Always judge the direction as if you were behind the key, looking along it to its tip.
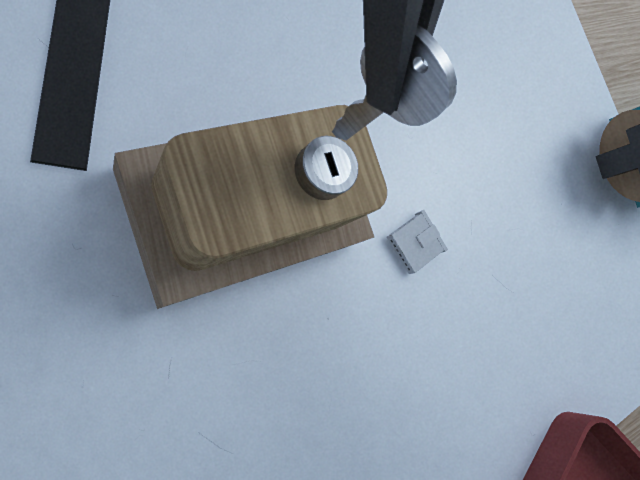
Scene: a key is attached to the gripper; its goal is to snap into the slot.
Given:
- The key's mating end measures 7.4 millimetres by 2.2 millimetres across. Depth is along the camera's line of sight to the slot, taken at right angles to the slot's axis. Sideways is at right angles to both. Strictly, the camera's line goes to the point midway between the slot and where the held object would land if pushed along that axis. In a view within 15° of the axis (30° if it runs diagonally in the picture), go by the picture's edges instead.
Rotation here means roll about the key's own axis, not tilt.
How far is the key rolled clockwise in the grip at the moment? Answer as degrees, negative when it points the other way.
6.4
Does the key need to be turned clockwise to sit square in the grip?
no
